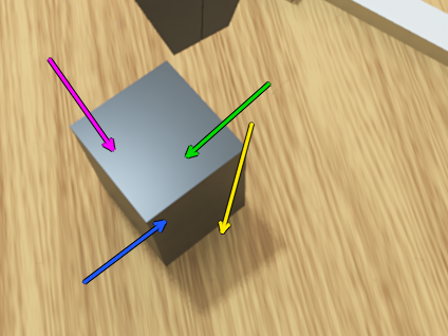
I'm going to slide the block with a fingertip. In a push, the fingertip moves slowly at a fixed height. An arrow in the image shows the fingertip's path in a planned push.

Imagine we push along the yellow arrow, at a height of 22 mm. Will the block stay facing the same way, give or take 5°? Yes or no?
No
